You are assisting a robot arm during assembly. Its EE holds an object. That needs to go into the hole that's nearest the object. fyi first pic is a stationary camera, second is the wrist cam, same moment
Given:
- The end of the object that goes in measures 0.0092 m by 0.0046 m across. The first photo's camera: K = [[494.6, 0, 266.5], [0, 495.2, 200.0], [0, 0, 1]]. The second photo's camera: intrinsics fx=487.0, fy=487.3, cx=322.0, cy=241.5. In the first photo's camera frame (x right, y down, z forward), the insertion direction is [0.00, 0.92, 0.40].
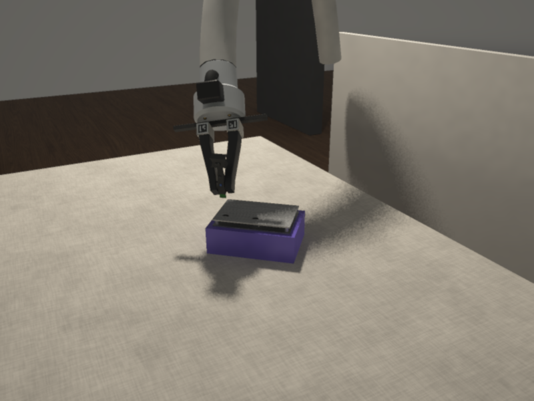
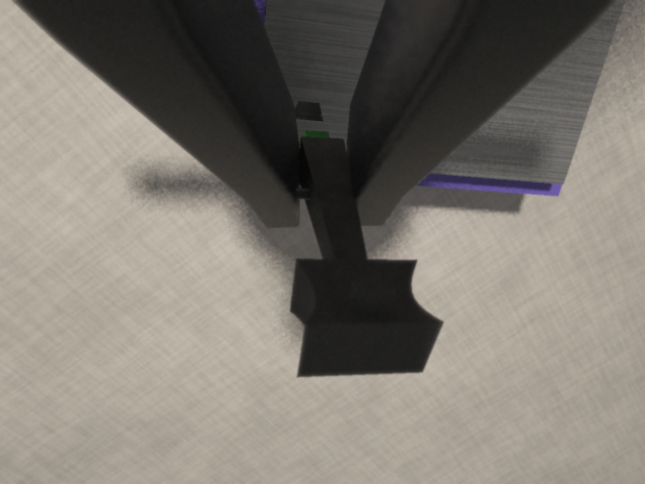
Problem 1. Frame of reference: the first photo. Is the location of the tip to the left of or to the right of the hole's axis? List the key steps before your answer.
Tip at (223, 197), hole at (225, 215)
Gap along the axis ≈ 27.9 mm
Pushed straight in, it lands at (224, 215)
Its miss has a component of 1.6 px to the left
Scale that way ≈ 0.74 px/mm
Offset = 1.6 / 0.74 = 2.2 mm
Final answer: Left
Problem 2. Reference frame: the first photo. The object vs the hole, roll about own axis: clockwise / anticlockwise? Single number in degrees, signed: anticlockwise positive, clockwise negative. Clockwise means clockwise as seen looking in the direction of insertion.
2
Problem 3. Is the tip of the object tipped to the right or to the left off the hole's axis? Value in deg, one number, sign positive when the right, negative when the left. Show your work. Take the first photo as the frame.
Tip at (223, 197)
50 mm back along its center line: (219, 166)
If it were straight, that would be at (222, 161)
The difference has a component of 2.6 px to the left
At about 0.78 px/mm, that's 2.6 / 0.78 = 3.3 mm
Its tail end leans asin(3.3 / 50) = 4° that way, so its tip points to the right
Final answer: 4
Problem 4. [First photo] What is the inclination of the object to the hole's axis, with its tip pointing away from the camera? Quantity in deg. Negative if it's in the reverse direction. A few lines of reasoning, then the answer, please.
If it were straight, the object would be seen about 67° from end-on
It's seen about 52° from end-on
Its tail end leans 67 - 52 = 15° nearer to the camera, so its tip points further from the camera
Final answer: 15
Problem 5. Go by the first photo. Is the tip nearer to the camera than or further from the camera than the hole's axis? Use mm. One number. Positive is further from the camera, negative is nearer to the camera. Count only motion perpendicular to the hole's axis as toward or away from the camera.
-1.6
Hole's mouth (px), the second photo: (308, 111)
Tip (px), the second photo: (315, 138)
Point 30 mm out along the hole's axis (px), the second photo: (323, 132)
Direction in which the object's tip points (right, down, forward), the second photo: [-0.13, -0.64, 0.76]
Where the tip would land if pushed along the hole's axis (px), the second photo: (302, 118)
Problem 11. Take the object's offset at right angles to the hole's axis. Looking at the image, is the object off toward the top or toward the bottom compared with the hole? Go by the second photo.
It's off toward the bottom of the image.
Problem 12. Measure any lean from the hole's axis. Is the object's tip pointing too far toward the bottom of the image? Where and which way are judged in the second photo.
No
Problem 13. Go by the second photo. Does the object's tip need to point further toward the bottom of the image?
Yes
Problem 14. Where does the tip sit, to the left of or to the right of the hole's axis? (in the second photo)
Left
